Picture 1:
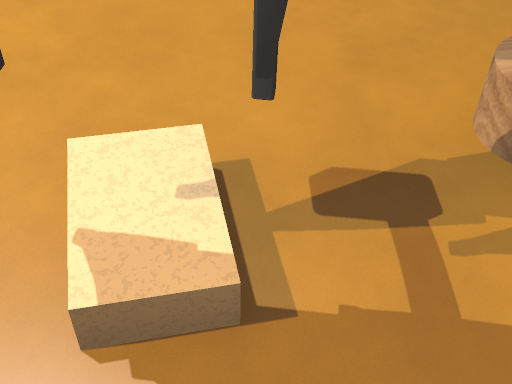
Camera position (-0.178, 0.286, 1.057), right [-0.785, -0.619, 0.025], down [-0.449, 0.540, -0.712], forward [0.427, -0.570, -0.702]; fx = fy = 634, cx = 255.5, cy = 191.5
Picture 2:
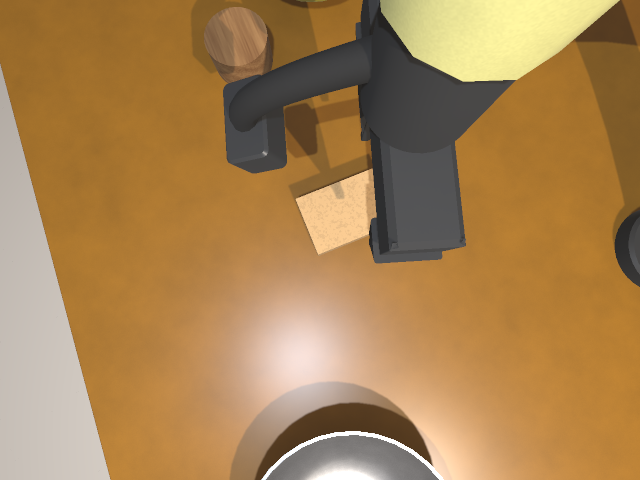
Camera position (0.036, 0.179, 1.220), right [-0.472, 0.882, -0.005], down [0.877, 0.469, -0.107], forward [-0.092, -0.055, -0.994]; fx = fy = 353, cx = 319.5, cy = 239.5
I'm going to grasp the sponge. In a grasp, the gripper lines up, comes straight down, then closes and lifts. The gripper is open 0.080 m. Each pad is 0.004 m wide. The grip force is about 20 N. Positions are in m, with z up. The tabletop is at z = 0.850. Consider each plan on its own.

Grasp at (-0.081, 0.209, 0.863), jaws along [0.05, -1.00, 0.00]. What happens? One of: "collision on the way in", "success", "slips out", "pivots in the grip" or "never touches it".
collision on the way in

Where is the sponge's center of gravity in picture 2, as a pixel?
(348, 211)

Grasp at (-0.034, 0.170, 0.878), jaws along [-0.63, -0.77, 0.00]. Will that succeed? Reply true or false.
false

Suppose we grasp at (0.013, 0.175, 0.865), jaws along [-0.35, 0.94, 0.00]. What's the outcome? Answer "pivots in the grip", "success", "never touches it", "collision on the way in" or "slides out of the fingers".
slides out of the fingers

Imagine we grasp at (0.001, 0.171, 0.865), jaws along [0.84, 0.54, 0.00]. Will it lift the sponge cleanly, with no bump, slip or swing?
No.

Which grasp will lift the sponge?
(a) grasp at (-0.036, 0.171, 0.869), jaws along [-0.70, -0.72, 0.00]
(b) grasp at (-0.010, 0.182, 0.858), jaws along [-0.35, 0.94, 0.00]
(a)

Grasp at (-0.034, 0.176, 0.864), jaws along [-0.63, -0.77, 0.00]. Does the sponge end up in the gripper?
Yes.
